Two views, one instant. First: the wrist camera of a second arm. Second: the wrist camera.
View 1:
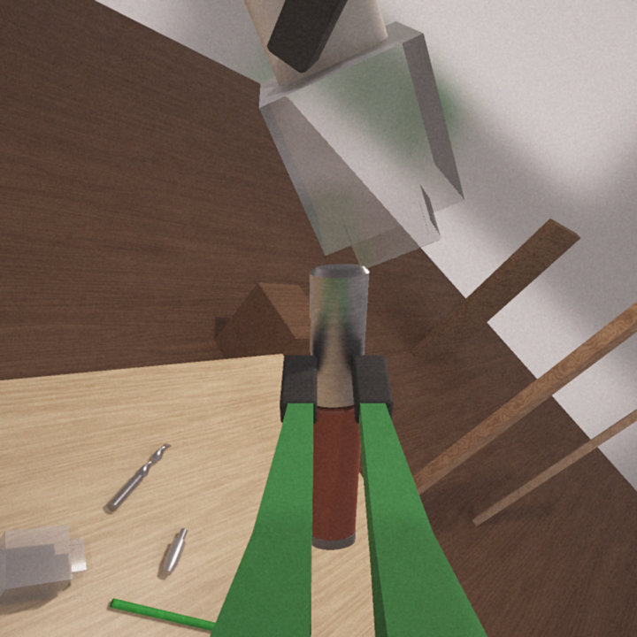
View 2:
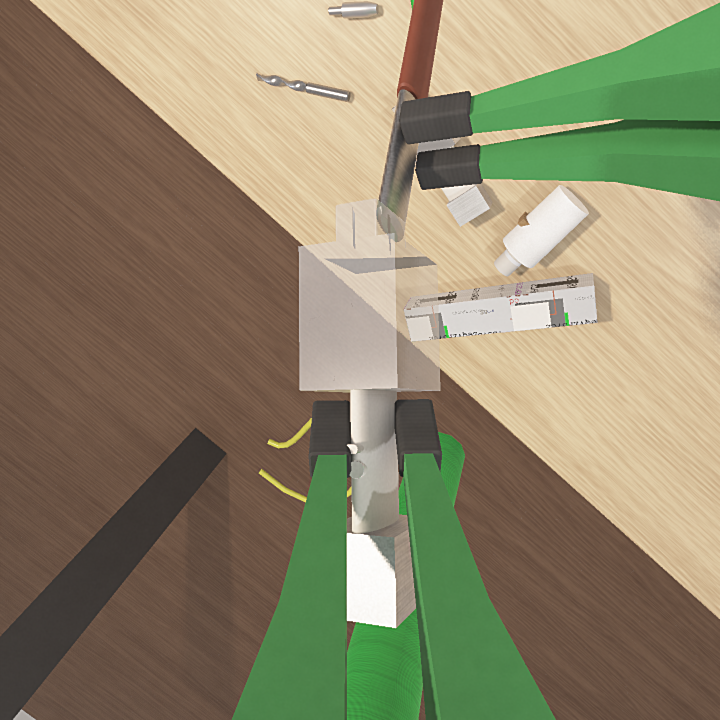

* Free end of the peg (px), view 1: [339, 266]
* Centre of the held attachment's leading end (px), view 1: [396, 245]
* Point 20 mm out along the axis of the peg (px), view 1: [341, 191]
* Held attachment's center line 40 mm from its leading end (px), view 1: [341, 88]
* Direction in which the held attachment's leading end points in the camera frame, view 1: [0.37, 0.75, 0.55]
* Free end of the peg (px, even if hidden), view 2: [389, 229]
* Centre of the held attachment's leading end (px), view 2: [371, 213]
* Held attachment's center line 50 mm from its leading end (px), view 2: [375, 408]
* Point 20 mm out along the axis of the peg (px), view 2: [378, 289]
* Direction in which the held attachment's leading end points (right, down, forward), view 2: [-0.01, -1.00, 0.08]
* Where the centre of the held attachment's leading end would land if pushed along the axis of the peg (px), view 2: [375, 194]
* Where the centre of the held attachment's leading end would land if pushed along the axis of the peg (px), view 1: [394, 267]
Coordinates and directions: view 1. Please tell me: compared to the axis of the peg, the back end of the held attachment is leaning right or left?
Left
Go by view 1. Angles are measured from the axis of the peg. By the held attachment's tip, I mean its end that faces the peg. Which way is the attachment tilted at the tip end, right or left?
Right
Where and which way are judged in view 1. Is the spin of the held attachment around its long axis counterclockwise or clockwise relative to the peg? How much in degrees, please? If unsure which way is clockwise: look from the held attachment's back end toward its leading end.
Counterclockwise, 0.2°
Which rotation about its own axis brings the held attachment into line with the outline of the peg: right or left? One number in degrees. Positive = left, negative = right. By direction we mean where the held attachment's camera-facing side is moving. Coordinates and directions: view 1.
0.2
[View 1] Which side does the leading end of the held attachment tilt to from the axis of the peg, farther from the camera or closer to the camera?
Farther
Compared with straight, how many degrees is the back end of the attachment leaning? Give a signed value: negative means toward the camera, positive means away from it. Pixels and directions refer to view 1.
-5.6°
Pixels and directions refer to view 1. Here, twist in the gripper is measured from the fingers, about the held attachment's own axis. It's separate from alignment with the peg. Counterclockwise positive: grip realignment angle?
-24.8°
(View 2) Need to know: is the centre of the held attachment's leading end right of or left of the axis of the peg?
Left
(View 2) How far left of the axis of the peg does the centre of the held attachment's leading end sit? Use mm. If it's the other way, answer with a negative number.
5
